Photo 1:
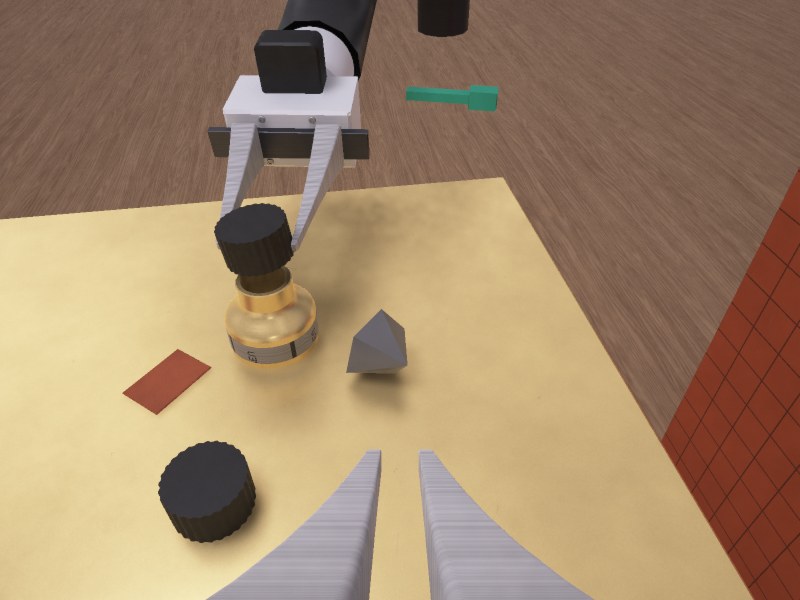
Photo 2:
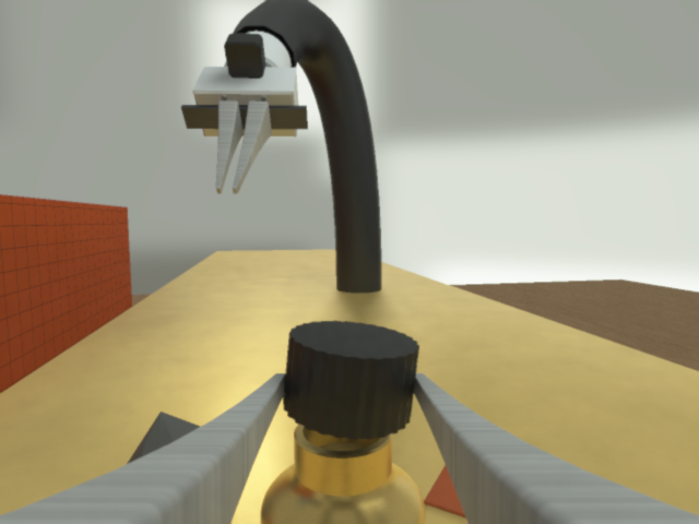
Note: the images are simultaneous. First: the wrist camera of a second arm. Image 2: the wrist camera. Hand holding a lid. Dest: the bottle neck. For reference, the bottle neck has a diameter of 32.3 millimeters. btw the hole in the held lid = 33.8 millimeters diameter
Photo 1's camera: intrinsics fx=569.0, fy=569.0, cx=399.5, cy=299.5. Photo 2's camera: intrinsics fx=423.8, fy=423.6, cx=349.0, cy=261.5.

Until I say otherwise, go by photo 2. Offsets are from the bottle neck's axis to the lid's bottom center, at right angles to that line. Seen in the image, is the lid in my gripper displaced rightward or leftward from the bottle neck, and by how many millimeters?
Rightward, 1 mm
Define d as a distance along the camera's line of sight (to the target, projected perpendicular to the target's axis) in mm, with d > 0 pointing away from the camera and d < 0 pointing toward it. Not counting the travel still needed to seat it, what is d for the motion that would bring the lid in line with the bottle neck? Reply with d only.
7
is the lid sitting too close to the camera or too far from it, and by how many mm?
too close to the camera, 7 mm
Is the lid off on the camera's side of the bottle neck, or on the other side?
the camera's side
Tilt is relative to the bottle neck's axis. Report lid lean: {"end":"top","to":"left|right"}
{"end":"top","to":"right"}
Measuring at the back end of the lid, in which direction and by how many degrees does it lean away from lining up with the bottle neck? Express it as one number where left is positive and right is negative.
-6°
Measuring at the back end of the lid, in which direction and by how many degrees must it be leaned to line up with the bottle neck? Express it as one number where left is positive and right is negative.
+6°
